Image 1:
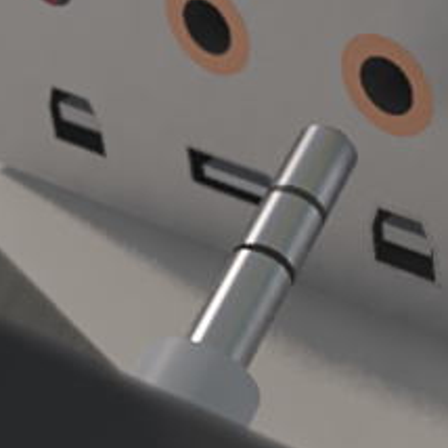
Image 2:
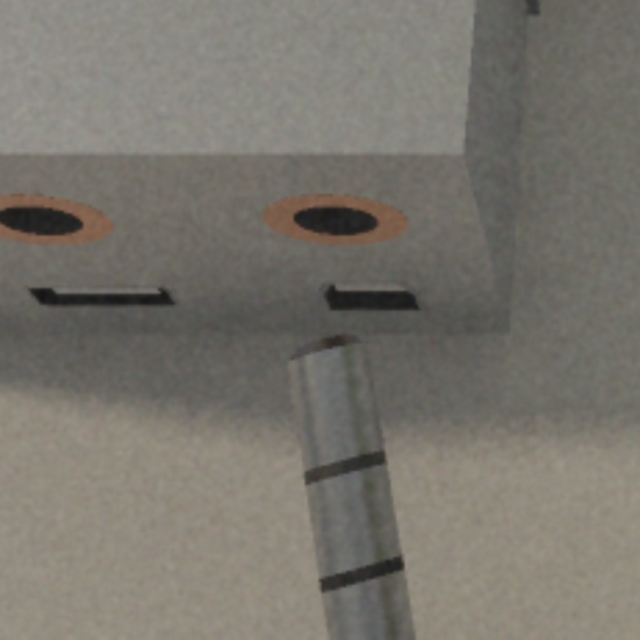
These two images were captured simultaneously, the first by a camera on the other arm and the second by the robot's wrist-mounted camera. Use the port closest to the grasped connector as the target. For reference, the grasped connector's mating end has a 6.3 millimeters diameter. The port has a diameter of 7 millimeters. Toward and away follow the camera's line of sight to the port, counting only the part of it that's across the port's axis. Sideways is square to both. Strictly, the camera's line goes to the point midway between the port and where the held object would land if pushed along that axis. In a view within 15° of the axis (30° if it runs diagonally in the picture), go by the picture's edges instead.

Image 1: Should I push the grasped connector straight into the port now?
Not yet. Tilt the grasped connector's tail end 19.0° up in the image, pivoting on its tip. Shift the grasped connector 1.2 mm up in the image and 1.1 mm toward the camera. Then push it straight in.
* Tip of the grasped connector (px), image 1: (331, 142)
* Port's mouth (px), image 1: (386, 85)
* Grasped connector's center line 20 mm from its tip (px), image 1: (248, 293)
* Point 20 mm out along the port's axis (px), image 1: (257, 182)
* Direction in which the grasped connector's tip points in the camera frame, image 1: [0.28, -0.67, 0.68]
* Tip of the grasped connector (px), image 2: (325, 341)
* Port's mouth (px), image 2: (336, 220)
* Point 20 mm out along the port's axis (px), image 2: (304, 483)
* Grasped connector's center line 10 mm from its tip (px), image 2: (346, 475)
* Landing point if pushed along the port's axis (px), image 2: (339, 227)
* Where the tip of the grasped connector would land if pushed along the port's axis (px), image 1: (388, 99)

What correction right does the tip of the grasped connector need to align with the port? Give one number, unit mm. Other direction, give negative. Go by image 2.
-0.3
